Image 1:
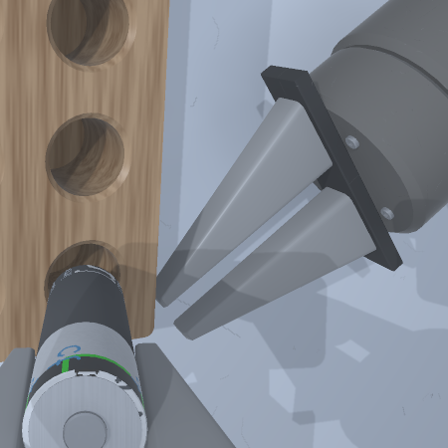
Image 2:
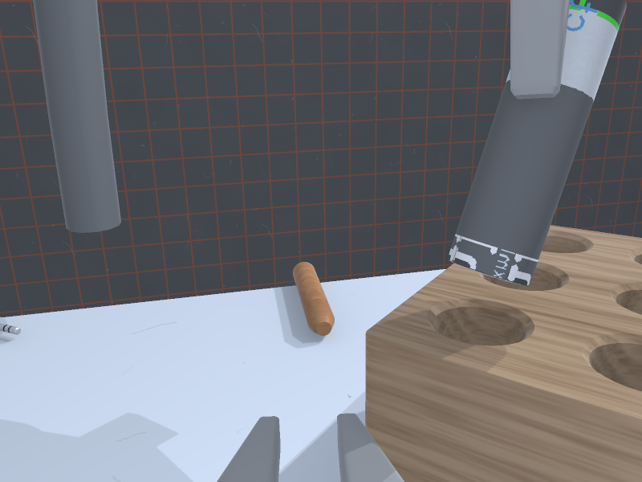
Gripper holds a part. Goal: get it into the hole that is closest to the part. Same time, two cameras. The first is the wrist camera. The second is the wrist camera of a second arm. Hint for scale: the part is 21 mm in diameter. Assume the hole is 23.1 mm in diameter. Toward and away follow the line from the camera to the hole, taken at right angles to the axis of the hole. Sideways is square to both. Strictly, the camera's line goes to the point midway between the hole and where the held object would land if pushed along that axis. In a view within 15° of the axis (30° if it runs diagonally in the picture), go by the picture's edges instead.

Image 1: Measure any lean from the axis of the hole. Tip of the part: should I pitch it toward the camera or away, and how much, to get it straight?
Toward, 19°
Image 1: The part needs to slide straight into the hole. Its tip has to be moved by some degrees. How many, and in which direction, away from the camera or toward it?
19 degrees, toward the camera.
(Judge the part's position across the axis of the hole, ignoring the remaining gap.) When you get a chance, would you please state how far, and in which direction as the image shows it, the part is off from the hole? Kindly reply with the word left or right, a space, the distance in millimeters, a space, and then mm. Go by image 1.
left 3.6 mm
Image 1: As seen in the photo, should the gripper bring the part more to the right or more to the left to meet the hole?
It should bring it more to the right.
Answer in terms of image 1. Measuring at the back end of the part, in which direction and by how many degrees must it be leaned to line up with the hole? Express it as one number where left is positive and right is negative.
-11°
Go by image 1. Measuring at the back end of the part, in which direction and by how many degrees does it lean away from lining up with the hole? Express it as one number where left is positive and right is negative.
+11°
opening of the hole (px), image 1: x=86, y=282
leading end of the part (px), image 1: x=86, y=301
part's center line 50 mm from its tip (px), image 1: x=85, y=379
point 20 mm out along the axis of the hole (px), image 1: x=112, y=311
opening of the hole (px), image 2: x=479, y=320
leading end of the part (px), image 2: x=487, y=272
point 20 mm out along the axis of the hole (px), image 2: x=485, y=245
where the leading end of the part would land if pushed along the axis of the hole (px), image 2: x=484, y=313
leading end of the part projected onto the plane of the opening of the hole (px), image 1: x=72, y=285
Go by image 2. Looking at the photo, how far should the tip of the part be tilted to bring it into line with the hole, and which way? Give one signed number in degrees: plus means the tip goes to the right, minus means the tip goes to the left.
14°
